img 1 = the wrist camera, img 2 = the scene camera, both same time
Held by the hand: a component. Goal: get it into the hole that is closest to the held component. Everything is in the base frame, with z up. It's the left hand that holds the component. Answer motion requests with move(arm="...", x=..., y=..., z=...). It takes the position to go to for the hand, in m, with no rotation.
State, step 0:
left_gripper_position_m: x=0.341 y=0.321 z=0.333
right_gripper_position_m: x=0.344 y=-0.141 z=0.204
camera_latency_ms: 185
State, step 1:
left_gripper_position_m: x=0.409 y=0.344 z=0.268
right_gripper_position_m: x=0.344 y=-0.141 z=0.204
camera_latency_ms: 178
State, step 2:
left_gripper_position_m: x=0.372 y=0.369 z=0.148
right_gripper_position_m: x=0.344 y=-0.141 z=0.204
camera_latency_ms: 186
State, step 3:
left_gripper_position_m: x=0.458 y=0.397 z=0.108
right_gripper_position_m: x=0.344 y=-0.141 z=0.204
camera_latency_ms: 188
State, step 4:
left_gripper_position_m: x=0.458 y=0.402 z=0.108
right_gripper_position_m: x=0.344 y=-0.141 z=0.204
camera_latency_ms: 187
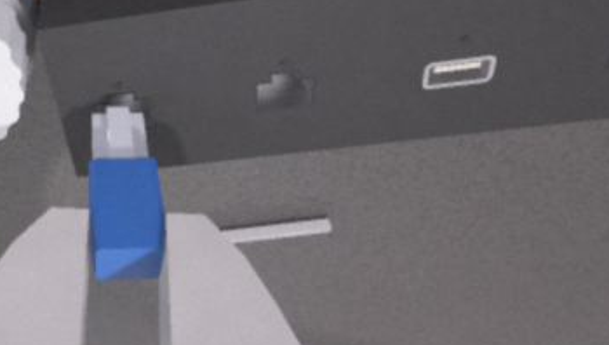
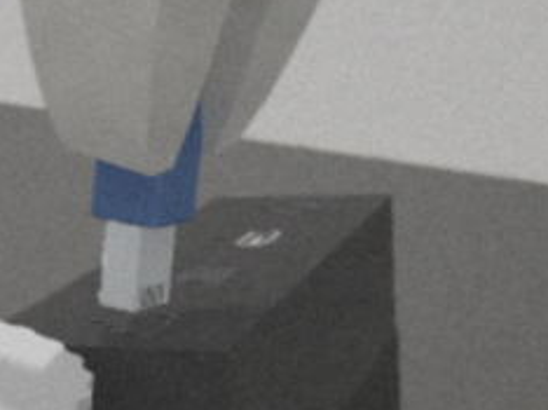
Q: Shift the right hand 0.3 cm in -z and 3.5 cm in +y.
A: move(arm="right", x=0.344, y=-0.106, z=0.201)
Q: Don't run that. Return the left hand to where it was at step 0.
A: move(arm="left", x=0.341, y=0.321, z=0.333)
